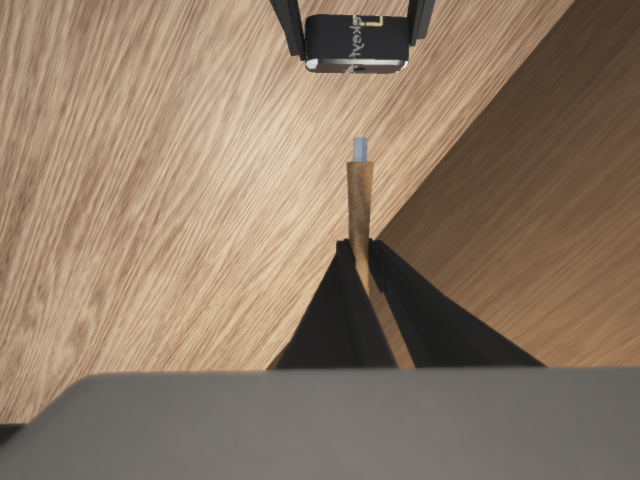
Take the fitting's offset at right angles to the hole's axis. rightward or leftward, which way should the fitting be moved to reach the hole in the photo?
leftward
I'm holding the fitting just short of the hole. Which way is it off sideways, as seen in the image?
Right.
